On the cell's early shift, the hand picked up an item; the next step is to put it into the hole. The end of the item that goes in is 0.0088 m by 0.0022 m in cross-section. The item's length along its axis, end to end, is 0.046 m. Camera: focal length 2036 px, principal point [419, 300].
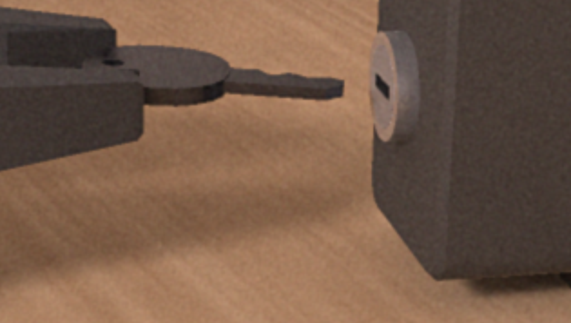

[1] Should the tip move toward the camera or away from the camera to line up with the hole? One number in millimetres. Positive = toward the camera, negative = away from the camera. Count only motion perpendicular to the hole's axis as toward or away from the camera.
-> -0.9
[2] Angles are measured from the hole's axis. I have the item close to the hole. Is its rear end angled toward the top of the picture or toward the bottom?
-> Top
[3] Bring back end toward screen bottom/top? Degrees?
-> Toward screen bottom, 7°
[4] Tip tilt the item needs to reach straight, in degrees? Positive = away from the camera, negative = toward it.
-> +16°
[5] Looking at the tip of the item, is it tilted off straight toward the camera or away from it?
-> Toward
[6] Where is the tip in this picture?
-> [344, 88]
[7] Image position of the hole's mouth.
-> [382, 86]
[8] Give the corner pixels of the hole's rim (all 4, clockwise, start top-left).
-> [376, 71], [390, 87], [389, 102], [375, 86]
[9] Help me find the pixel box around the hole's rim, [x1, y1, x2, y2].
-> [375, 71, 390, 102]
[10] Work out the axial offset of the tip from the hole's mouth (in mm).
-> 7.3 mm
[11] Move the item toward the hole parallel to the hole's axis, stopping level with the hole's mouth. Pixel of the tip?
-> [384, 86]
